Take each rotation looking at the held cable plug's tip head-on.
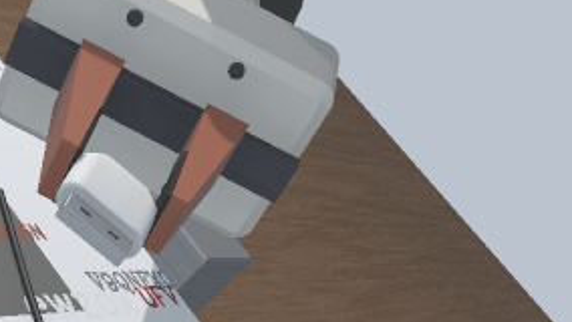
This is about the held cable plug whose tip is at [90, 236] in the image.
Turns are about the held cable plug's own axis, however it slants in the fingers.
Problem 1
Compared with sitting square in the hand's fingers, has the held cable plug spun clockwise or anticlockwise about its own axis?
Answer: clockwise
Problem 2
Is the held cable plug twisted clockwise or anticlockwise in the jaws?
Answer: clockwise
